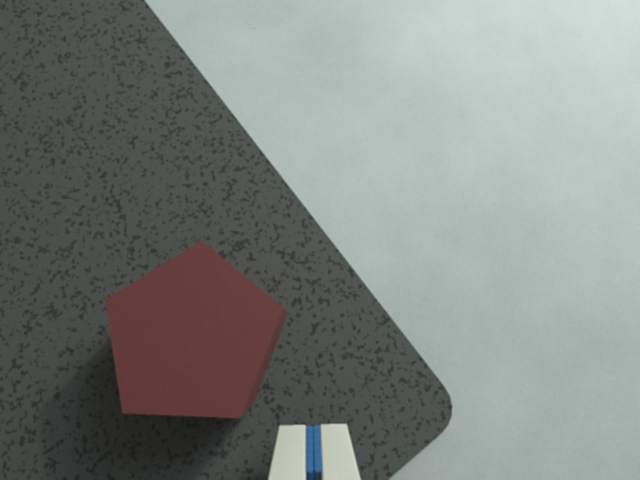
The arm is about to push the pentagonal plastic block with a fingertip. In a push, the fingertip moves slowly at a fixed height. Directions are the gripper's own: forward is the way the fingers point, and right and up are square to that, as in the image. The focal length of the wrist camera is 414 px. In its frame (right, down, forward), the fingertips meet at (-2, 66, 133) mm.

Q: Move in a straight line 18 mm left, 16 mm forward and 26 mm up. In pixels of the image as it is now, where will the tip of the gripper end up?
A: (257, 350)

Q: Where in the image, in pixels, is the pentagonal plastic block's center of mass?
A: (202, 333)

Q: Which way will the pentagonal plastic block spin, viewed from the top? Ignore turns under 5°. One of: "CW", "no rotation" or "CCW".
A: CCW
